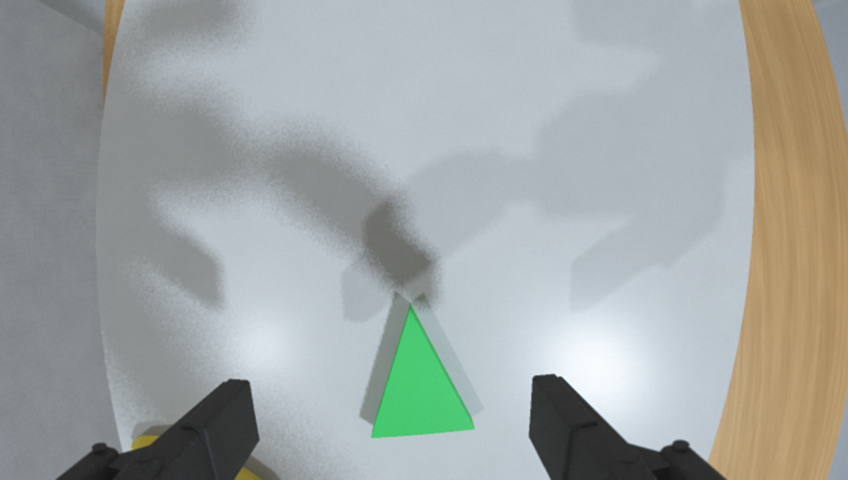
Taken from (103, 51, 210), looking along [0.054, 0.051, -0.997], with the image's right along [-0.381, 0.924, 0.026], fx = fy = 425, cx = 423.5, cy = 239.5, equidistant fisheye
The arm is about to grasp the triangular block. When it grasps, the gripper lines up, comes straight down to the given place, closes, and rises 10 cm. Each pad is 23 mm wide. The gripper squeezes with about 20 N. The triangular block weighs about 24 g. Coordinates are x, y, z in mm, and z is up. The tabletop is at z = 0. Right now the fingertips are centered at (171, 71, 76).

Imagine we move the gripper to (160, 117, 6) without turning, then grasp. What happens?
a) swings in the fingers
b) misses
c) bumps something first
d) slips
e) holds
c
